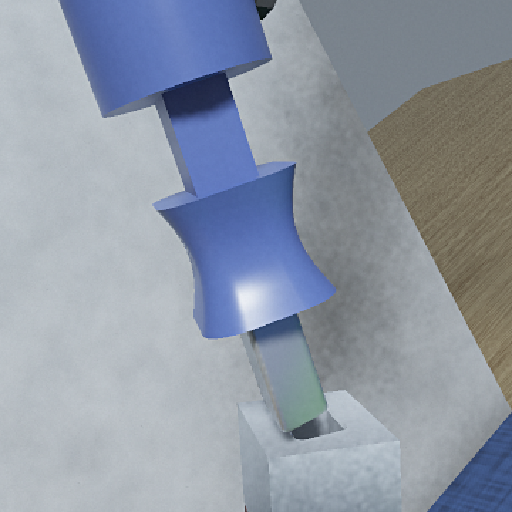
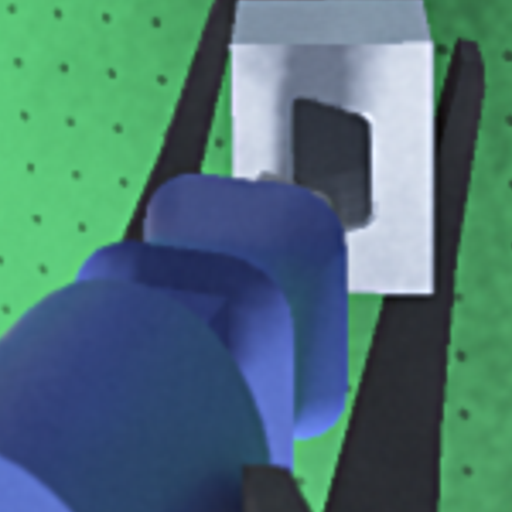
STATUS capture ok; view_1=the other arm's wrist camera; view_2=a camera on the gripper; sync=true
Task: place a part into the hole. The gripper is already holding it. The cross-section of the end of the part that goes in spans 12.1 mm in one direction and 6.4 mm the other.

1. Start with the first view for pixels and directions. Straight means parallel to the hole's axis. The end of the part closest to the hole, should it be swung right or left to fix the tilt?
It should be swung left.
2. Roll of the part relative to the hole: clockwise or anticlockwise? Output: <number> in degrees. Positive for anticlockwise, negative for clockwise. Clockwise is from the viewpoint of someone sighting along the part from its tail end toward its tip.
-1.1
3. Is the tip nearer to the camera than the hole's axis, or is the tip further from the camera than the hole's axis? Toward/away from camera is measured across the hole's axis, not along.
Nearer
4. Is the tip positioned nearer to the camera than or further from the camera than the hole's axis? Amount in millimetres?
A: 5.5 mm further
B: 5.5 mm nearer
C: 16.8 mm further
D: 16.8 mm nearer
B
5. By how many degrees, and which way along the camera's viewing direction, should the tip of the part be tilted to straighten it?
3.9° toward the camera
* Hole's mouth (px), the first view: (311, 420)
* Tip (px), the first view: (297, 408)
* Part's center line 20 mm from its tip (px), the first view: (244, 255)
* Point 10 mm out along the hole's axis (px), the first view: (307, 345)
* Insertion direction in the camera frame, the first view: [0.06, 0.98, 0.20]
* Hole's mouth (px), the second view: (331, 169)
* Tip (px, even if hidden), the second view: (296, 241)
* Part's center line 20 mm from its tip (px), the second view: (220, 337)
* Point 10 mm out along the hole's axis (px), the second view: (332, 212)
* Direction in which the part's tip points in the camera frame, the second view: [0.48, -0.24, 0.84]
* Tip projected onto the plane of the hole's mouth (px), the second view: (296, 225)
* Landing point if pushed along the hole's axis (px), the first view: (298, 435)
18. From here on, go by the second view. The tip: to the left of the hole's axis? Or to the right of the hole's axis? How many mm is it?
Left, 2.8 mm
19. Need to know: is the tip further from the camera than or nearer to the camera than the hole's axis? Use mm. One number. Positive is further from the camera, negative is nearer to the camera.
+5.1
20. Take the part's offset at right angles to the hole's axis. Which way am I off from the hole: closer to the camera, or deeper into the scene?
Deeper into the scene.
